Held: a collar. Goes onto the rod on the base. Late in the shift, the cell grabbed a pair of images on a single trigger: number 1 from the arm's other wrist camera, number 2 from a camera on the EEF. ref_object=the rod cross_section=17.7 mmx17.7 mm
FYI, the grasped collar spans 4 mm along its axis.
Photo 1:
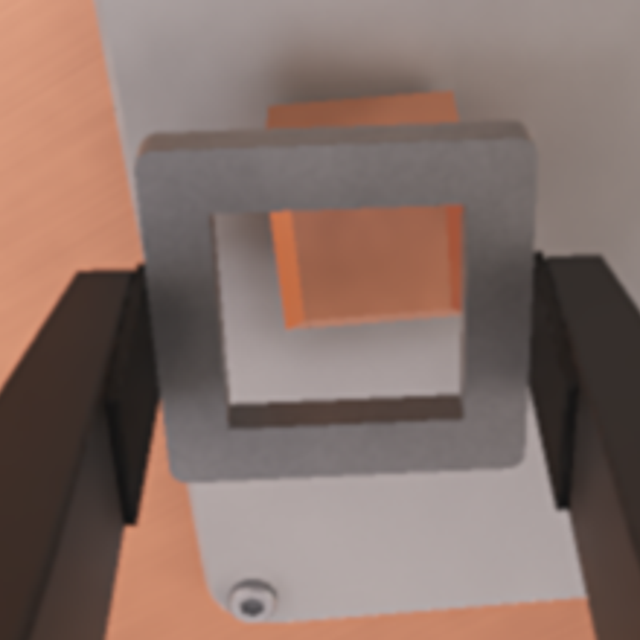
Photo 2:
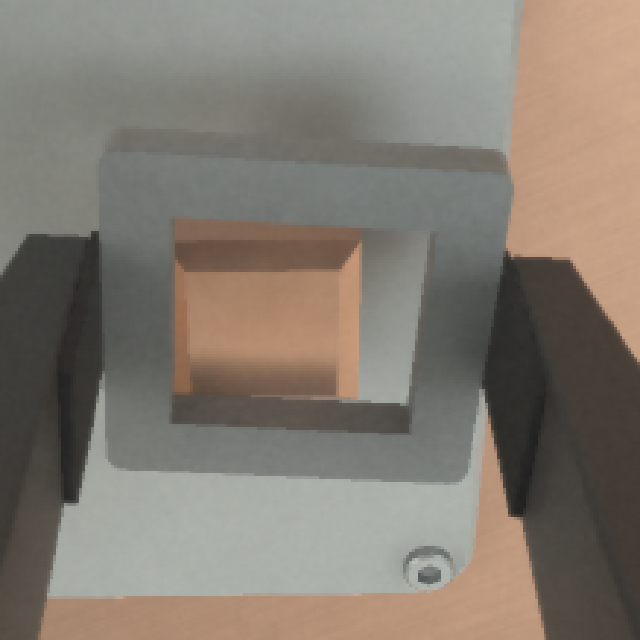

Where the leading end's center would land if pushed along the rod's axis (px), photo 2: (297, 297)
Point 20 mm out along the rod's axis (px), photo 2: (259, 476)
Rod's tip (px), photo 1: (372, 250)
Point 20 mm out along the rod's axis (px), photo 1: (380, 374)
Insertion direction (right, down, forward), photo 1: [-0.04, -0.53, 0.85]

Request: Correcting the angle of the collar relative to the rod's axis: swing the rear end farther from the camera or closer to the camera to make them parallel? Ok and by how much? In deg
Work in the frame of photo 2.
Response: Closer, 2°

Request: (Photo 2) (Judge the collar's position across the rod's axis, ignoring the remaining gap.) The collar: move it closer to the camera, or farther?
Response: Farther

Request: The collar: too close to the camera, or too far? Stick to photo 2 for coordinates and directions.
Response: Too close
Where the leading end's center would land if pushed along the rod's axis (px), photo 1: (341, 292)
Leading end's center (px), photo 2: (298, 303)
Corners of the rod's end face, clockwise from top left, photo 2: (184, 271), (339, 270), (337, 395), (191, 396)
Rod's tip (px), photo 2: (263, 335)
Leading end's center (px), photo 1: (341, 298)
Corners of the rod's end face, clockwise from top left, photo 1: (287, 188), (443, 175), (451, 309), (304, 321)

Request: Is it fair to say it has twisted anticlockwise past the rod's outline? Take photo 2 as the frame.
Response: No

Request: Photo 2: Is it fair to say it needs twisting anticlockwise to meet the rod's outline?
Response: Yes

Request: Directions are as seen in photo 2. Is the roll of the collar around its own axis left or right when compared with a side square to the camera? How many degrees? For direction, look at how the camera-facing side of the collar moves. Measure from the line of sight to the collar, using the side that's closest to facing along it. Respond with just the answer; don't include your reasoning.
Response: Right, 2°
